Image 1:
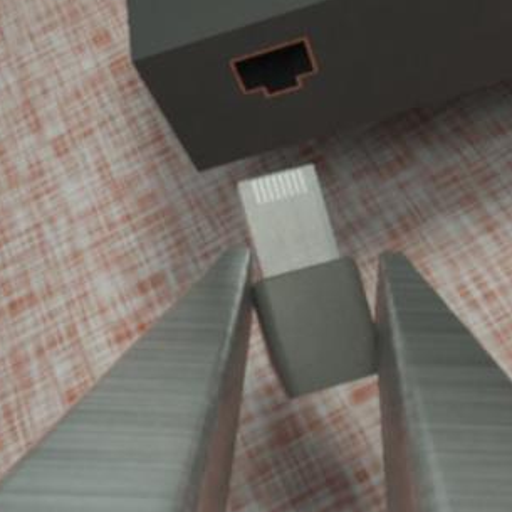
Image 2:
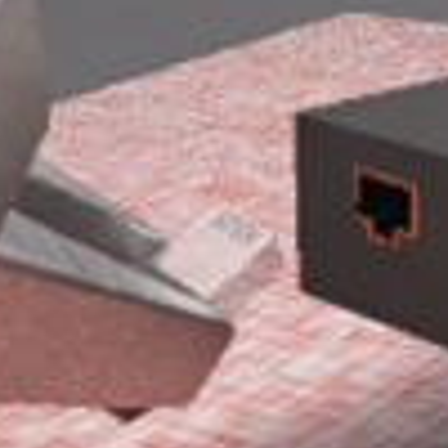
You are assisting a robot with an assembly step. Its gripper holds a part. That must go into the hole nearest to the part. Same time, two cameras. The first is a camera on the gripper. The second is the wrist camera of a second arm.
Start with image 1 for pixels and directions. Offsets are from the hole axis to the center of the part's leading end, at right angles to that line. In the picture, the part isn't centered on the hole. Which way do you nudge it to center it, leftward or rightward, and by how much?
Rightward, 3.5 mm
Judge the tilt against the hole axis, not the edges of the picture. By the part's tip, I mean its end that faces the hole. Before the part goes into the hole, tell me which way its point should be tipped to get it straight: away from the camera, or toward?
Away
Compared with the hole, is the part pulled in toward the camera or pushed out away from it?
Pushed out
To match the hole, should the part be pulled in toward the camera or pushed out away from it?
Pulled in
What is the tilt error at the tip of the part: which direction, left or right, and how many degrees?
Left, 5°
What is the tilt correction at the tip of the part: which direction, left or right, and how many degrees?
Right, 5°
